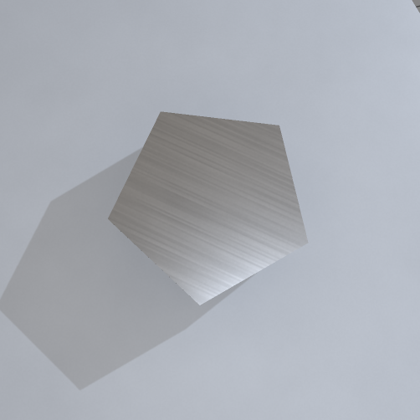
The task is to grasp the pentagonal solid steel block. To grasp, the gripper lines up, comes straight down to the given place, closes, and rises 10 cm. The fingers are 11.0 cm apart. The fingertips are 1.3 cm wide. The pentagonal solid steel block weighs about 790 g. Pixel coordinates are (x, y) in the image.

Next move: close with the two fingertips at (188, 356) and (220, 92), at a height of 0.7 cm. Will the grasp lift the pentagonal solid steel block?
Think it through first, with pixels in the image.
Way in: clear.
The fingers overlap it by 2.1 cm from their tips.
Width at the pads: 6.9 cm
Once gripped, the pads press on it head-on.
Weight: about 790 g
Center of mass: (208, 205), 0.3 cm horizontally from the middle of where it's gripped
The pads can hold that.
Answer: Yes
